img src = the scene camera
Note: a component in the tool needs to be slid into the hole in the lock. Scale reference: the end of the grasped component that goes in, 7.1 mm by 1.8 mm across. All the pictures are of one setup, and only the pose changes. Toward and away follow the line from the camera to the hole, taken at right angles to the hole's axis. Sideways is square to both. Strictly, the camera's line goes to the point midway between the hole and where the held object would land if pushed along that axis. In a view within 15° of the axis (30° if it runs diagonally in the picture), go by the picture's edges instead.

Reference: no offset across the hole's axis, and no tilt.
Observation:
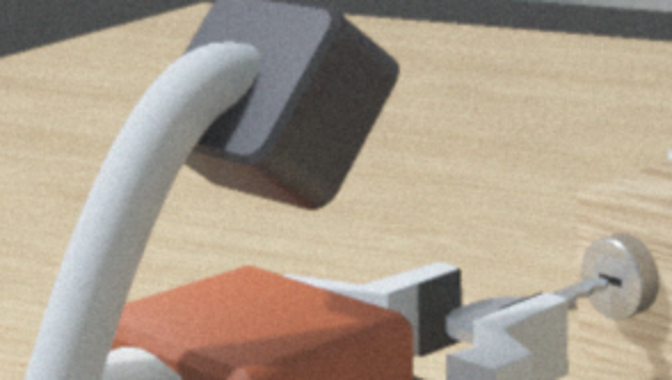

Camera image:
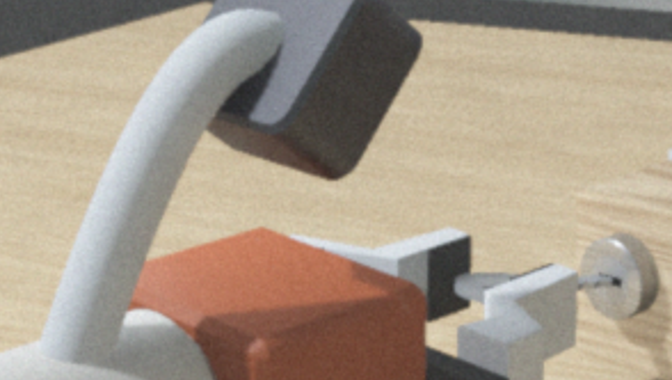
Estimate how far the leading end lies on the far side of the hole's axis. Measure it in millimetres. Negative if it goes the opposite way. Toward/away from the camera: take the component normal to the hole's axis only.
0

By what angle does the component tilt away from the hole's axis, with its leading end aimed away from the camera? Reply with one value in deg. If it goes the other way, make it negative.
6

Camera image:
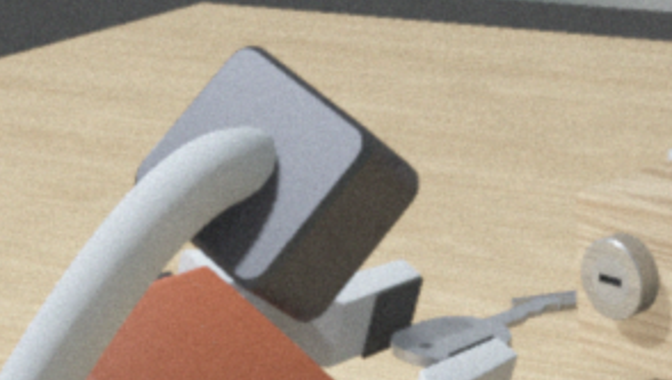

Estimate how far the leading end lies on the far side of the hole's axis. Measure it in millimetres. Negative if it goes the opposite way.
0

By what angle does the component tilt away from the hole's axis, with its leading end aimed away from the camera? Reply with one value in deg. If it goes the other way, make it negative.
0

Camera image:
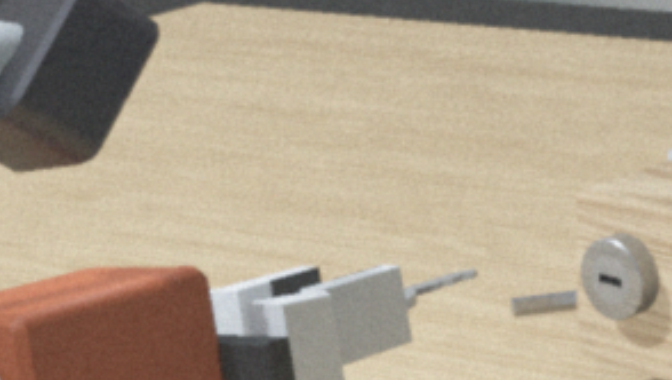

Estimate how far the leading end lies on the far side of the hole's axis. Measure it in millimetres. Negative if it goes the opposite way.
29

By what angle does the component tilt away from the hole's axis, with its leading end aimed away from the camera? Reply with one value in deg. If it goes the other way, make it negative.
-5

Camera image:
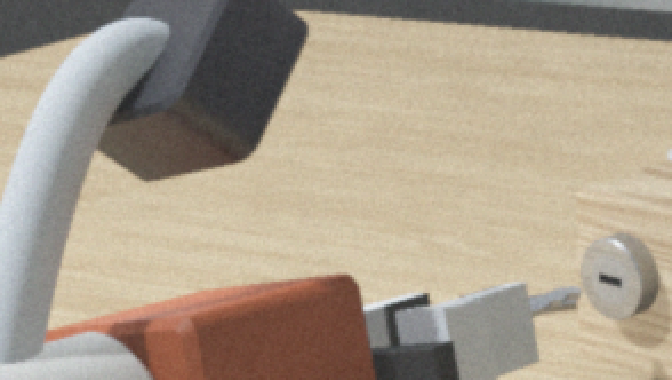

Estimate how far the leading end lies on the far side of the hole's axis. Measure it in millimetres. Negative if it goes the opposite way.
2

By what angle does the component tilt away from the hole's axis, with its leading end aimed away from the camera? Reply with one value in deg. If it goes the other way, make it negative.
0

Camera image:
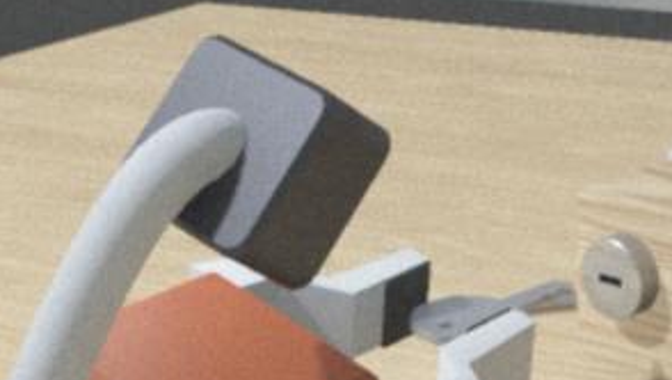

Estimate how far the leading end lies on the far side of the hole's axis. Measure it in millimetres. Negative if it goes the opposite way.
2

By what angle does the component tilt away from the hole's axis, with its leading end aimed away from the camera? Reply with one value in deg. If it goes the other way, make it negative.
2
